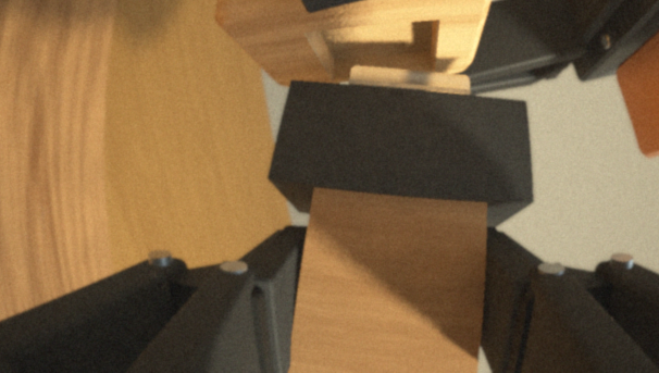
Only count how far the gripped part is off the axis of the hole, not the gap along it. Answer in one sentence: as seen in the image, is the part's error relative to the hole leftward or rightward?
Its error is rightward.

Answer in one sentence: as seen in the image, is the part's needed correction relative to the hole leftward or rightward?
Its needed correction is leftward.

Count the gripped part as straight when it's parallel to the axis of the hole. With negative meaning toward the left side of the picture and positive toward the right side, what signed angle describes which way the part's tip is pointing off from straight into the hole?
+8°

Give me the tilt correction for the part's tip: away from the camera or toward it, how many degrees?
Toward the camera, 12°

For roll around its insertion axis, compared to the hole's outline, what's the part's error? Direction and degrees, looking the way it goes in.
Clockwise 5°

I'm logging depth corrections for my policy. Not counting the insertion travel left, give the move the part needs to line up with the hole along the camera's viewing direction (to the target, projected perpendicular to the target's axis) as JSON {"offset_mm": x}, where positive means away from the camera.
{"offset_mm": -11}

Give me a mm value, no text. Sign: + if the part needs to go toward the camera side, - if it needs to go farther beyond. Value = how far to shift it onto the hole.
11
